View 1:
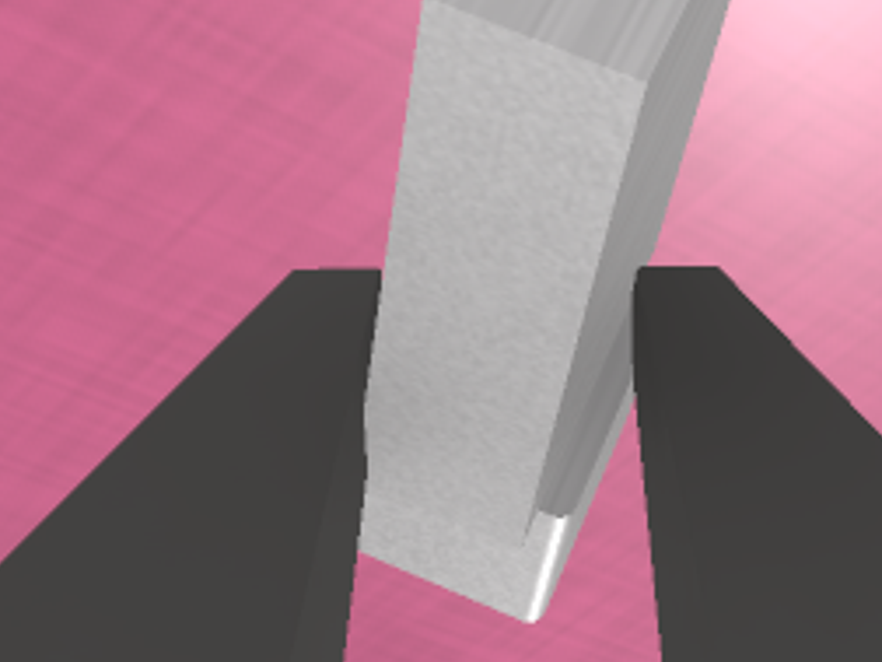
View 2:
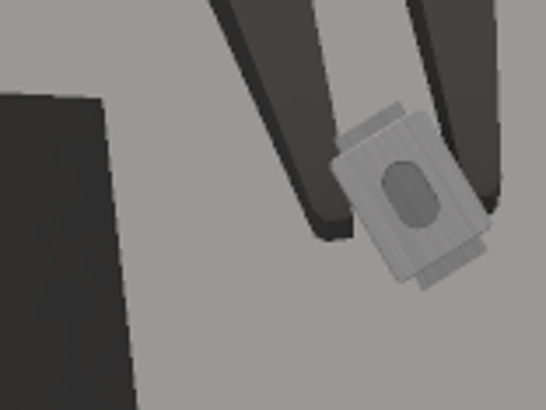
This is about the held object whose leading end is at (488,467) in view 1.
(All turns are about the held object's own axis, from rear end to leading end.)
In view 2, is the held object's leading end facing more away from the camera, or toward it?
toward
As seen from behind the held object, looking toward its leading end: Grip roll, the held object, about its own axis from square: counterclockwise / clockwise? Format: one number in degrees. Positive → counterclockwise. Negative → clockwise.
-22.2
